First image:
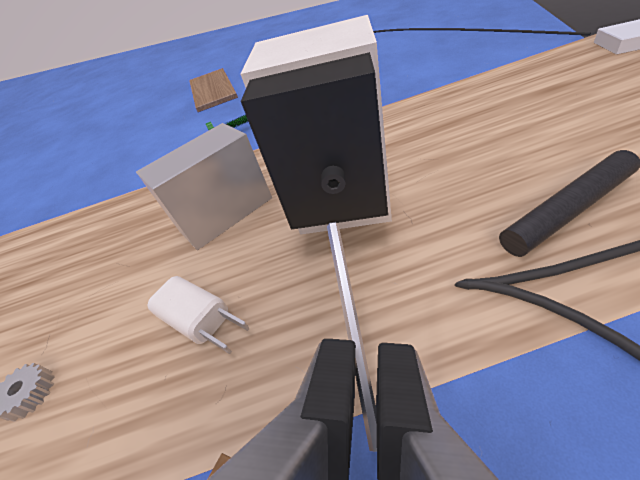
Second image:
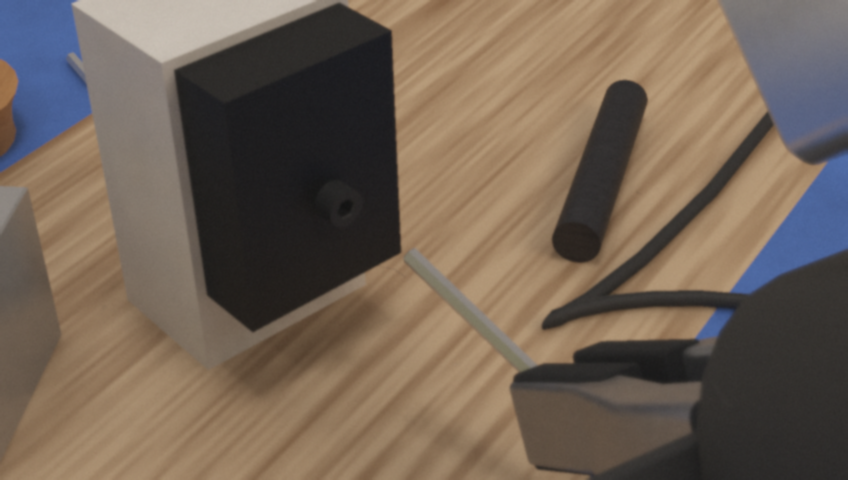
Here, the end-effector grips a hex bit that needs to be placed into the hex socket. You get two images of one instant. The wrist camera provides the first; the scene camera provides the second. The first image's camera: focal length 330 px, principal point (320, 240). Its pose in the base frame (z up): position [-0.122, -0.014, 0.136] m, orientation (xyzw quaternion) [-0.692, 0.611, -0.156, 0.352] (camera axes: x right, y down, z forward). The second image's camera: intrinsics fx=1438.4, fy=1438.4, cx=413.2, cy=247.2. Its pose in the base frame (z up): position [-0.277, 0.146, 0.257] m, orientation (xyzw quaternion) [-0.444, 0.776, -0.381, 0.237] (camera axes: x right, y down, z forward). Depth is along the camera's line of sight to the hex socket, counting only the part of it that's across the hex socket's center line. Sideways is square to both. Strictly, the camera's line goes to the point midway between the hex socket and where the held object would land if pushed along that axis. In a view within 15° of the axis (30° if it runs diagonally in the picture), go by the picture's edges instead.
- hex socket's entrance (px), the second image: (346, 209)

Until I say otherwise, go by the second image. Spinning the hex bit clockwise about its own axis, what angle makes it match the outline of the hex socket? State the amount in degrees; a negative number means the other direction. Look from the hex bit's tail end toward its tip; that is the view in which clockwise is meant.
-8
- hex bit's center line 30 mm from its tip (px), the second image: (498, 339)
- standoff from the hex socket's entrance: 24.5 mm
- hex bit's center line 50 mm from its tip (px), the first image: (360, 366)

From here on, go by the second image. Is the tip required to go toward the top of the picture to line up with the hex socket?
yes
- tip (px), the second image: (408, 254)

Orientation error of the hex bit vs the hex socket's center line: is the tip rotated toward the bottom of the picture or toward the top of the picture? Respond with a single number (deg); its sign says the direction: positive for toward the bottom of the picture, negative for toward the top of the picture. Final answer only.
-9

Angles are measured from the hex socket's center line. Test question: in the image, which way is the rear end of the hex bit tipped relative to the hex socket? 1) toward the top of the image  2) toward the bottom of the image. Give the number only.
2
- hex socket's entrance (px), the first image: (333, 184)
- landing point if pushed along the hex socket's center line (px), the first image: (332, 185)
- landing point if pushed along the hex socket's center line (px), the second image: (344, 210)

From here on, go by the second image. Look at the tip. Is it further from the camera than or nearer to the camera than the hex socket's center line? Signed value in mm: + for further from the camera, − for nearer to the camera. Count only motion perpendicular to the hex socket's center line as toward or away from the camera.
-0.2
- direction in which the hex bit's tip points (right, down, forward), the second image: [-0.69, -0.66, 0.30]

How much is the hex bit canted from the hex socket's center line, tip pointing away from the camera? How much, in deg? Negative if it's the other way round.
-20

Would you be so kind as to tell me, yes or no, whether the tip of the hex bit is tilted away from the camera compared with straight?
No
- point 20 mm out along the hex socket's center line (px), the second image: (398, 244)
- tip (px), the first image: (332, 224)

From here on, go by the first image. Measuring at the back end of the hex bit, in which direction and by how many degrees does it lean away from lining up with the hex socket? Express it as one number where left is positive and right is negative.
-9°

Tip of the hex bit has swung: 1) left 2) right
1

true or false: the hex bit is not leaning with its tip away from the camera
true

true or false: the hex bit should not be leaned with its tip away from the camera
false
